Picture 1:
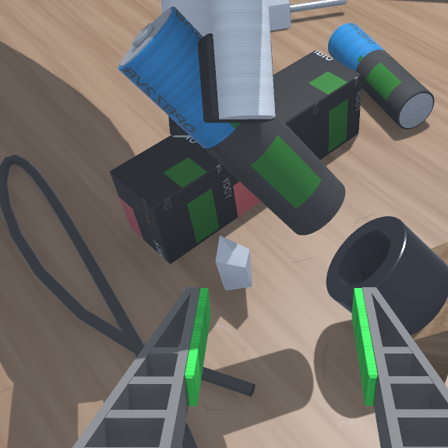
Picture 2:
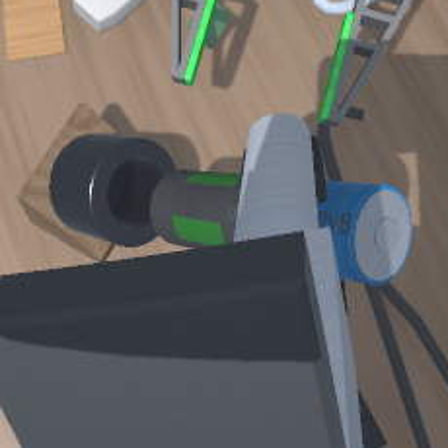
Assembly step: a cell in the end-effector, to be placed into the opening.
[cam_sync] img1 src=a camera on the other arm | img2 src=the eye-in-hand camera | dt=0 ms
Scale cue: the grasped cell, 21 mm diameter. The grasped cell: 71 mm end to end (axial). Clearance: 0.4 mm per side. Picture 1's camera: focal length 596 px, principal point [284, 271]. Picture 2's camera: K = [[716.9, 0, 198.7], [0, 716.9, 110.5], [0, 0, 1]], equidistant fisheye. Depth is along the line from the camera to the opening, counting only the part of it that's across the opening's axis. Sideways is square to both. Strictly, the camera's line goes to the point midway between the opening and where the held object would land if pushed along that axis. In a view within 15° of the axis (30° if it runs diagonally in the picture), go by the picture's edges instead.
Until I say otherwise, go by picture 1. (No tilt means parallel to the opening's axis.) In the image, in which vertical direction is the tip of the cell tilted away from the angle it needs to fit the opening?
Down

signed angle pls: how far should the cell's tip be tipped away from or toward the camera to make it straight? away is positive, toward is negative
-3.1°

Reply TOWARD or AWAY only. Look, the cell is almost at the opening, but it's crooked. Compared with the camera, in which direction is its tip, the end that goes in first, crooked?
AWAY

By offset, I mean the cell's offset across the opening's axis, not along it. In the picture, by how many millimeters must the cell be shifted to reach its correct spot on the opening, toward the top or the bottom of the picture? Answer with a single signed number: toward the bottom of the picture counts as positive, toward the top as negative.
+2.2 mm

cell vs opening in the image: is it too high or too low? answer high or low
high
